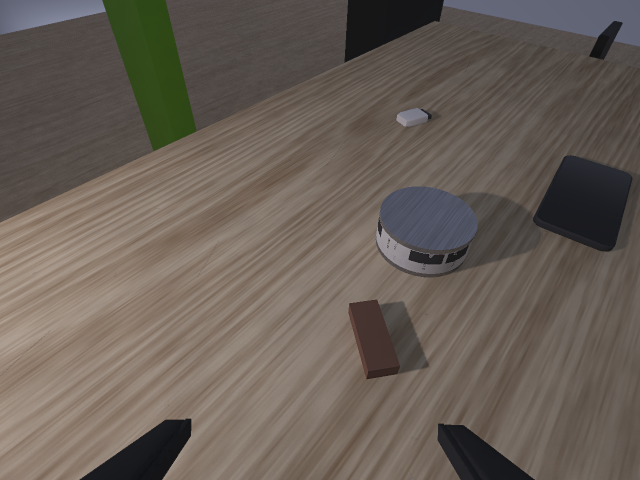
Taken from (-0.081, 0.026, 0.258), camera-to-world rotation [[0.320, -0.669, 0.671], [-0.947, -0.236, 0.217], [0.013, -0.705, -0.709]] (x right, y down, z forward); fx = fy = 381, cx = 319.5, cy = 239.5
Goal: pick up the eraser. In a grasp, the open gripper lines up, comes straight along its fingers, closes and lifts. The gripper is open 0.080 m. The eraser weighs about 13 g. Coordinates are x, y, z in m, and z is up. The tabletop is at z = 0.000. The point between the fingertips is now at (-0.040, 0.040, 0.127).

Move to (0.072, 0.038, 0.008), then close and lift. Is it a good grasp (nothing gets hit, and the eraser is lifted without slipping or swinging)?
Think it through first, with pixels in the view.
Open fingertips: (313, 335) and (421, 337)
Their height above the table: 0.008 m
Way in: clear.
The fingers overlap it by 0.009 m from their tips.
Width at the pads: 0.024 m
Once gripped, the pads press on it about 5° from head-on.
Weight: about 13 g
Center of mass: (372, 337)
The pads can hold that.
Answer: Yes.

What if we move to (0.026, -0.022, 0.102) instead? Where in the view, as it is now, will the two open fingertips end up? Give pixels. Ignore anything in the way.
(404, 349) and (582, 352)

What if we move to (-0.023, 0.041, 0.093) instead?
(230, 414) and (420, 418)
